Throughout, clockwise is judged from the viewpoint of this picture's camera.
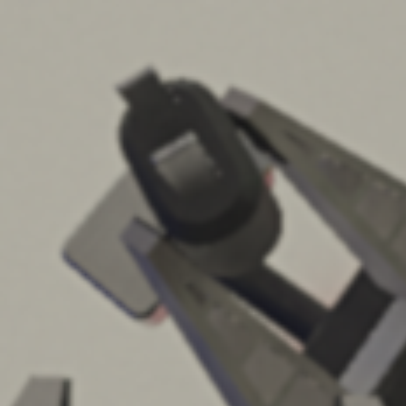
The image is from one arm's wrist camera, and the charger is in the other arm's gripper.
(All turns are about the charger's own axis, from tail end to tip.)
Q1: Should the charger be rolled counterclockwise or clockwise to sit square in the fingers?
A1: counterclockwise
